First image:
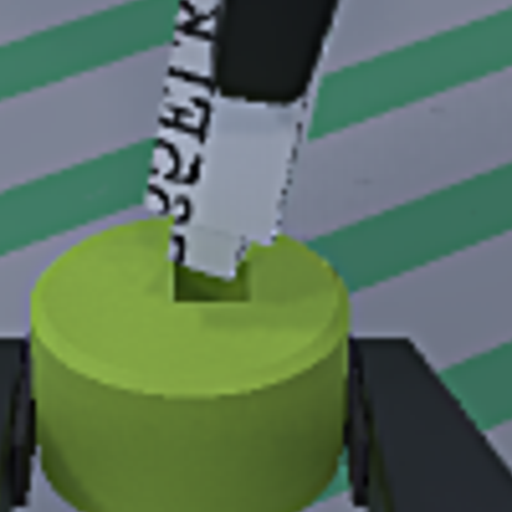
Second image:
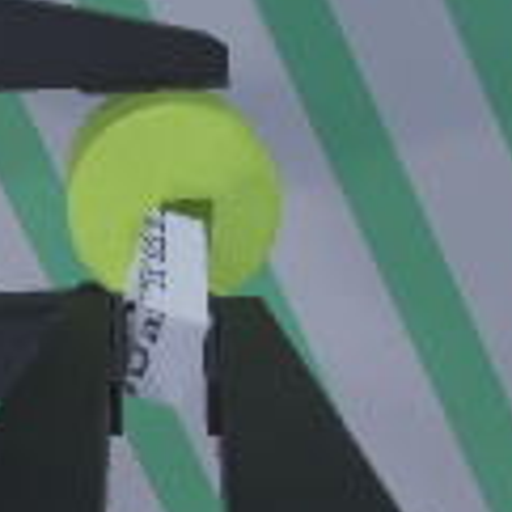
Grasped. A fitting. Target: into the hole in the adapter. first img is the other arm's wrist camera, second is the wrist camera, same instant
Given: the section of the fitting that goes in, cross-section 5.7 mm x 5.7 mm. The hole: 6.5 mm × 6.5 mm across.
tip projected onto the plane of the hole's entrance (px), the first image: (208, 303)
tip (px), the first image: (209, 252)
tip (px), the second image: (164, 235)
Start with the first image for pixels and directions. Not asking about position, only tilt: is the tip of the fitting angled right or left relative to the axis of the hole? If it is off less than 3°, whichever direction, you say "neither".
left
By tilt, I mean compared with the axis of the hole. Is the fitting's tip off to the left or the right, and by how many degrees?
The left, 9°
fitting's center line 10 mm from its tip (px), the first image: (229, 153)
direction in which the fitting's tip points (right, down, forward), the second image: [0.00, -0.44, 0.90]
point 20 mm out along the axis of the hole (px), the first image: (212, 69)
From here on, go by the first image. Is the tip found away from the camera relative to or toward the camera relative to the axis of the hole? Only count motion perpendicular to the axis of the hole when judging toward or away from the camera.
toward
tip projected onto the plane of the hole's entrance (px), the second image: (160, 223)
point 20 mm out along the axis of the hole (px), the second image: (205, 273)
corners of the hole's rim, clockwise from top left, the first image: (172, 261), (247, 261), (249, 302), (172, 302)
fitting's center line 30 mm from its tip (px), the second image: (164, 357)
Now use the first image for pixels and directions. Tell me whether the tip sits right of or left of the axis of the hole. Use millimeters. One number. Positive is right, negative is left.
0
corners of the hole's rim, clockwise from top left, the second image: (161, 200), (212, 198), (212, 247), (162, 249)
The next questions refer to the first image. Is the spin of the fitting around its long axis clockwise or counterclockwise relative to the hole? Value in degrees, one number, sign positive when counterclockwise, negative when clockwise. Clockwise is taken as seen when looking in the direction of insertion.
-17
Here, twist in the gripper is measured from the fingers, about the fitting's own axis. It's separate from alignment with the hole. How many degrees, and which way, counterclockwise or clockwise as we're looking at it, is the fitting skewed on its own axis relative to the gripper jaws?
17 degrees clockwise
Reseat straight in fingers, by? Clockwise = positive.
-17°
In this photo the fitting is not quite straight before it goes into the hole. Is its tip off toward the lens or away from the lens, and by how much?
Away from the lens, 5°
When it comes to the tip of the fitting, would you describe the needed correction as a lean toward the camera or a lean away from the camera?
Toward
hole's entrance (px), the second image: (187, 224)
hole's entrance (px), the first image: (210, 281)
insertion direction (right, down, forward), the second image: [-0.09, -0.30, 0.95]
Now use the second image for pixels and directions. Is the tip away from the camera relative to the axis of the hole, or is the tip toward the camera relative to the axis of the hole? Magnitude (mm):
toward, 1 mm
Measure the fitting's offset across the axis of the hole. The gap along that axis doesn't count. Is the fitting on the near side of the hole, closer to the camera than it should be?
Yes
